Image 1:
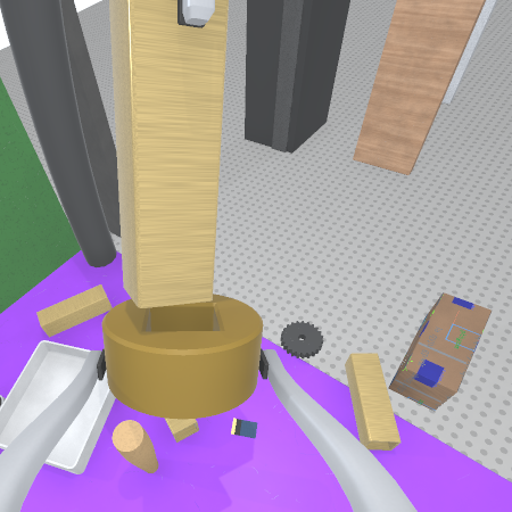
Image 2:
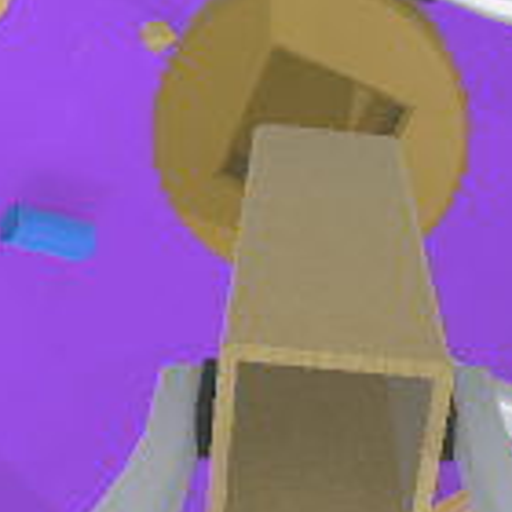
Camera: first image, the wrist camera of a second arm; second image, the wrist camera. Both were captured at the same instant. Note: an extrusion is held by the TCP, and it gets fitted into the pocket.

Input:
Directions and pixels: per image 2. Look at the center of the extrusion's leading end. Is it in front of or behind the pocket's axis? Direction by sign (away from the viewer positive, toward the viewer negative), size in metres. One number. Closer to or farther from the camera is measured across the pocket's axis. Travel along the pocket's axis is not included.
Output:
0.008

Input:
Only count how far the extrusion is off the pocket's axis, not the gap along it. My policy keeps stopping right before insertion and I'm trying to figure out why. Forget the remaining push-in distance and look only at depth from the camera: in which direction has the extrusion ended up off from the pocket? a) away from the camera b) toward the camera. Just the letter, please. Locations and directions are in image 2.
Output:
a

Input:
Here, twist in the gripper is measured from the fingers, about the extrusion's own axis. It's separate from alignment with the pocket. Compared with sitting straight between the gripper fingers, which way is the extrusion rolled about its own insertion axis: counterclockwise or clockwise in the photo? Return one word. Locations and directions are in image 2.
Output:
clockwise

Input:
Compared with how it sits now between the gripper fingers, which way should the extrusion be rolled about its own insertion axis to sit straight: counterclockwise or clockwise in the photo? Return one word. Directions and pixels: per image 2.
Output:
counterclockwise

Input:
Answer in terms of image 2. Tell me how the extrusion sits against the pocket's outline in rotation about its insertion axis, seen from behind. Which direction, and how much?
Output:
Counterclockwise, 19.2 degrees

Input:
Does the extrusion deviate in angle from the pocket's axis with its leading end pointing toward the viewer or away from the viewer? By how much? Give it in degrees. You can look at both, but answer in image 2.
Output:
1.1 degrees away

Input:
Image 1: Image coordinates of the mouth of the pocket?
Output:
[182, 315]

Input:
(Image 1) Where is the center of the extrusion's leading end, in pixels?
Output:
[165, 292]

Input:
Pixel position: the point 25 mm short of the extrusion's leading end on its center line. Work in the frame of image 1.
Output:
[165, 230]

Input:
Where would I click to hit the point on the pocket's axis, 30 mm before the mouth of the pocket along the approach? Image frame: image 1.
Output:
[182, 246]

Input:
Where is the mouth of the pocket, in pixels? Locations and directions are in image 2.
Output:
[313, 143]

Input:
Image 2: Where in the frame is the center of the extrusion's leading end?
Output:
[320, 198]

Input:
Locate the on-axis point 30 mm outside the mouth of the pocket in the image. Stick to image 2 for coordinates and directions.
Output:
[313, 190]

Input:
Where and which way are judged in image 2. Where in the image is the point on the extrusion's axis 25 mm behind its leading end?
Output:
[321, 241]

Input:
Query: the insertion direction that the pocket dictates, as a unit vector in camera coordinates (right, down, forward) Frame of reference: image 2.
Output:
[0.01, -0.43, 0.91]

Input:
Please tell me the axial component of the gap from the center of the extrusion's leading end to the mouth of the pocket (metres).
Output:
0.012

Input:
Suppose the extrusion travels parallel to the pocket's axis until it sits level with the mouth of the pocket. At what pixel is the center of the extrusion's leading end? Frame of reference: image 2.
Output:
[320, 179]

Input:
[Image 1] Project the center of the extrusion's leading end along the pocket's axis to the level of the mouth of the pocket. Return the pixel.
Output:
[166, 320]
